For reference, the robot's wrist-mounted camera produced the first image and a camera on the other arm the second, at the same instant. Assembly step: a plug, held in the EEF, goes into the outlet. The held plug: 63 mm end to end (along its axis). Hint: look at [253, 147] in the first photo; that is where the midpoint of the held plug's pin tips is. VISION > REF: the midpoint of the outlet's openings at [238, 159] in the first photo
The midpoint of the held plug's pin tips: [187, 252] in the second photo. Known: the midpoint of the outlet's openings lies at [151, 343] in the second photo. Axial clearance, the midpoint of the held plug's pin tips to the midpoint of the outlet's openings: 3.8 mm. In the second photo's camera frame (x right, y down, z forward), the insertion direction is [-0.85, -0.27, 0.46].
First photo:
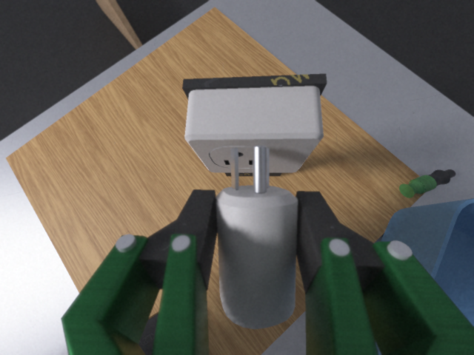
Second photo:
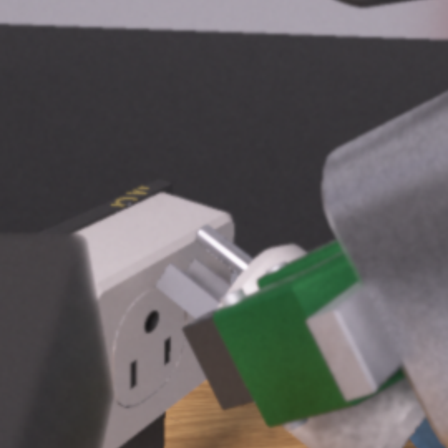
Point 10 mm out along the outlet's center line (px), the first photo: [237, 178]
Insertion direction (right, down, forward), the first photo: [0.02, -0.97, 0.23]
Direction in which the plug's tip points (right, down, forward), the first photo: [-0.02, -0.99, -0.14]
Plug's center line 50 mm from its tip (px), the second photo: [362, 390]
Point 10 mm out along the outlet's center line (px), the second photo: [185, 358]
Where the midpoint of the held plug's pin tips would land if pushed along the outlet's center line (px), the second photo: [173, 248]
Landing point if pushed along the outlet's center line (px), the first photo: [254, 137]
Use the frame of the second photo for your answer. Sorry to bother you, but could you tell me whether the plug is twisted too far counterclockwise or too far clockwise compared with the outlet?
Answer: Clockwise
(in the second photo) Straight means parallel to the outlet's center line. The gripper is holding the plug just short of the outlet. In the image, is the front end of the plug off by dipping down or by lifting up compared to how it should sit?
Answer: up
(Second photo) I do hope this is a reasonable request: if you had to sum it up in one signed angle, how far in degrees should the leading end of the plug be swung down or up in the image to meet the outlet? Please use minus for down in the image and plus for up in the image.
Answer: -17°
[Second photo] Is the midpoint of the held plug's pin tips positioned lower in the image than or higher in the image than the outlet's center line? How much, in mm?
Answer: Higher, 22.3 mm
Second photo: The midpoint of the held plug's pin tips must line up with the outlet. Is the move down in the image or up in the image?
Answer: Down
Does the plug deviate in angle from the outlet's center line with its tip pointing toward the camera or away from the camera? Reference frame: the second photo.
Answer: Toward
